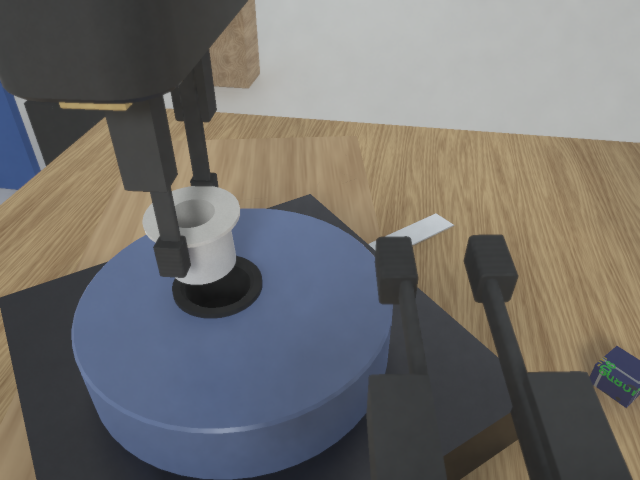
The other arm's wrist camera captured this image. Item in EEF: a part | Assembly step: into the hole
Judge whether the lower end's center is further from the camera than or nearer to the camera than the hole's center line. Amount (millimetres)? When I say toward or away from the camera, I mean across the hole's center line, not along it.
further, 2.5 mm
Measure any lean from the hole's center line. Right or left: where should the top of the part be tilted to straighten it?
right
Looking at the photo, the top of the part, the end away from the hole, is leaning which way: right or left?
left
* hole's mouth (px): (217, 282)
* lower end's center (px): (203, 261)
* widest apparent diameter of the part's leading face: 67 px
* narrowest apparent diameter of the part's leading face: 43 px
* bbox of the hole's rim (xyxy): [184, 261, 250, 305]
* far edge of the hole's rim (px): (213, 262)
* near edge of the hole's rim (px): (221, 304)
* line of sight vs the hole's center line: 49 degrees
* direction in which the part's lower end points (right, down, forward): [0.04, 0.76, 0.65]
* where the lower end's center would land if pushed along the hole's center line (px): (206, 281)
